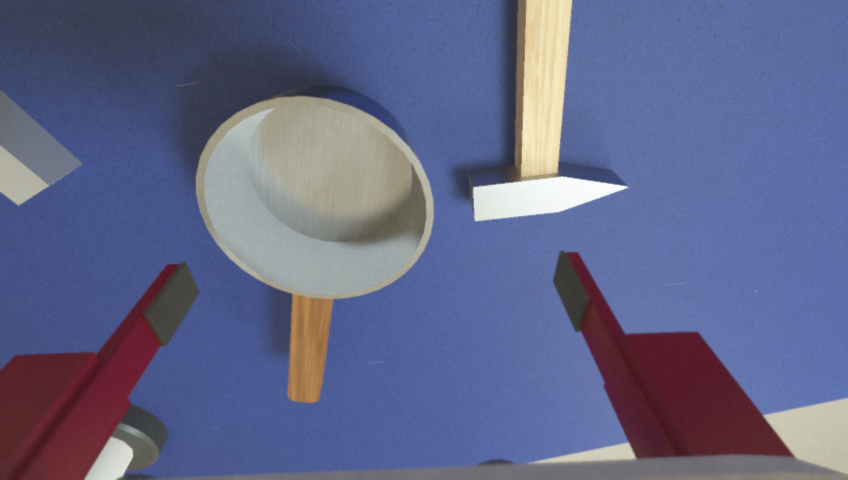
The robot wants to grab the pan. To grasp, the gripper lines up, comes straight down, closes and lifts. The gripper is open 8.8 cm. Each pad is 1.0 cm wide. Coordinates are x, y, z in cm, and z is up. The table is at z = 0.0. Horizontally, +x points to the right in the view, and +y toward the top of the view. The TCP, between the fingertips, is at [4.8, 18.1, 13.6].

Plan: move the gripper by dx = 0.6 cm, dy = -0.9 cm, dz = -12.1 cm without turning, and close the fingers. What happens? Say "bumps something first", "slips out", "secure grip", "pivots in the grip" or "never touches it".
pivots in the grip

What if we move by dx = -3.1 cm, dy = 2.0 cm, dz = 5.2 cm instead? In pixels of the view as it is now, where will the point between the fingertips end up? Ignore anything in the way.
[40, 444]

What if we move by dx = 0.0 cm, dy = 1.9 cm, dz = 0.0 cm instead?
[370, 202]

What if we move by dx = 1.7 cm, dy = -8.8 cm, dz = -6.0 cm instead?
[430, 330]

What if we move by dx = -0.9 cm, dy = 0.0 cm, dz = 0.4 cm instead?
[336, 283]
